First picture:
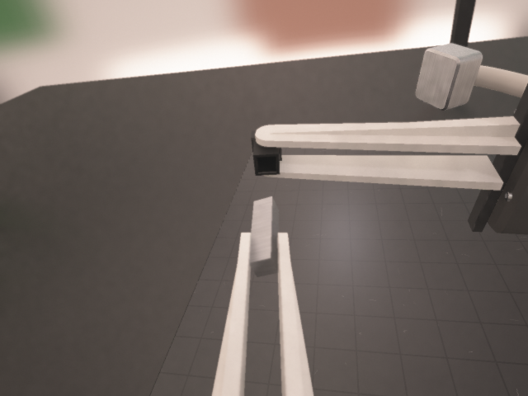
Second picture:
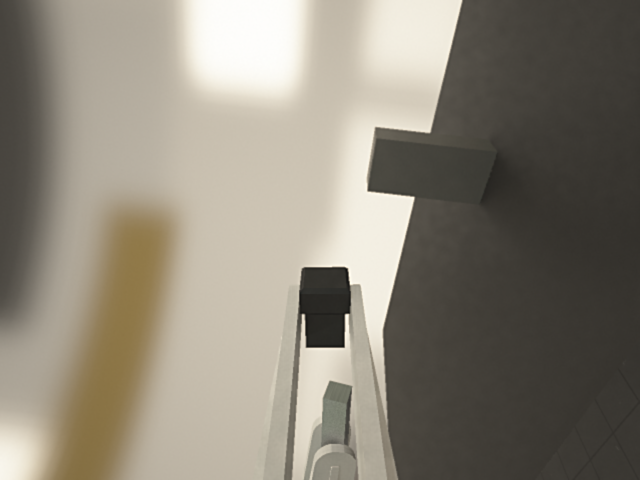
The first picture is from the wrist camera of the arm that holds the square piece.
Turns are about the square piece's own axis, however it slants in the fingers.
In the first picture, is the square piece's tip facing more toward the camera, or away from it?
away
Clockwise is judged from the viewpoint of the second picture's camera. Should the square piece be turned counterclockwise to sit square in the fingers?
yes
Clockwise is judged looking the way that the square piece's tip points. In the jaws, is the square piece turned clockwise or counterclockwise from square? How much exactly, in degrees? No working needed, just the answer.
counterclockwise, 21°
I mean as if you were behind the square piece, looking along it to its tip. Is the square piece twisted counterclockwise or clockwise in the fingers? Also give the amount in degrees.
counterclockwise, 21°
